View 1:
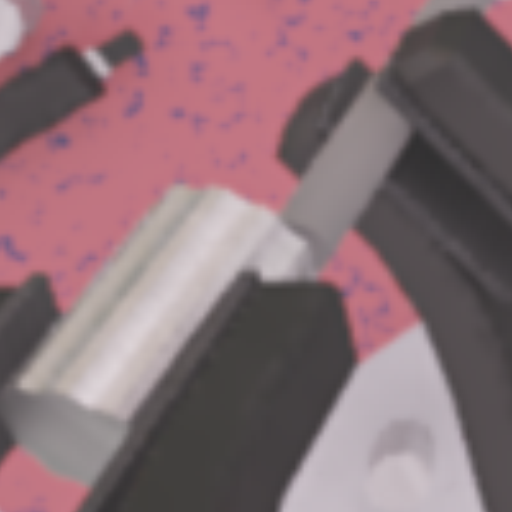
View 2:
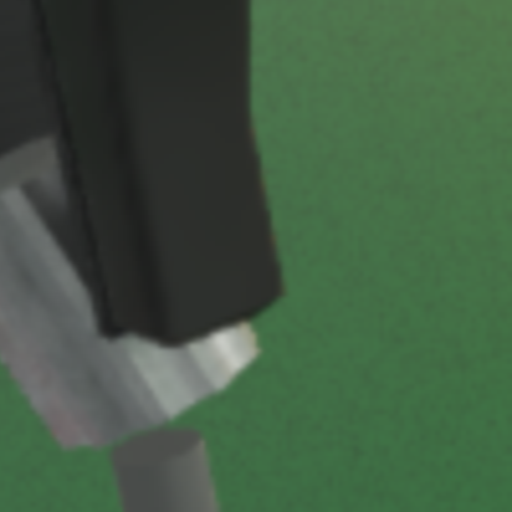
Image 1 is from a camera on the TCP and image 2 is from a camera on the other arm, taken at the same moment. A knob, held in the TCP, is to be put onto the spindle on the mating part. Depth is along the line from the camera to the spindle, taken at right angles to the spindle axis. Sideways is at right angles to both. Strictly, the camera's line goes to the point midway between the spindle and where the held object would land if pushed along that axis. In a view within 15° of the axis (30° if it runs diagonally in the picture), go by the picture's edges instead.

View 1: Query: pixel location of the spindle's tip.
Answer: (294, 251)

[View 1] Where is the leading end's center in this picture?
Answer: (235, 243)

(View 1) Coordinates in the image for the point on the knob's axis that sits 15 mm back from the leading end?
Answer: (137, 374)

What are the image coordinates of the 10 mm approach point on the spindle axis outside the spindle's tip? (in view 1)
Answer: (249, 319)

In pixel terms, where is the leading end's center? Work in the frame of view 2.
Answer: (161, 390)

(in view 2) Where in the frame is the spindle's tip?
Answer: (156, 445)

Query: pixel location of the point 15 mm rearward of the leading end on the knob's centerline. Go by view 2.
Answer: (64, 243)

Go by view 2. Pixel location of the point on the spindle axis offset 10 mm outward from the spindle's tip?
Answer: (132, 338)

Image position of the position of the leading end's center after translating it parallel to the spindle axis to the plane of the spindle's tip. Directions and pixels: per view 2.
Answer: (167, 419)

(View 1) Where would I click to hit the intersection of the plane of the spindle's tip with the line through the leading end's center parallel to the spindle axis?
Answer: (248, 225)

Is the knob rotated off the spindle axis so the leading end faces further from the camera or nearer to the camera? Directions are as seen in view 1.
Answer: Nearer

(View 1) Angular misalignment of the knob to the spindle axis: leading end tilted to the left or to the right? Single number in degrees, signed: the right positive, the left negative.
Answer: 2
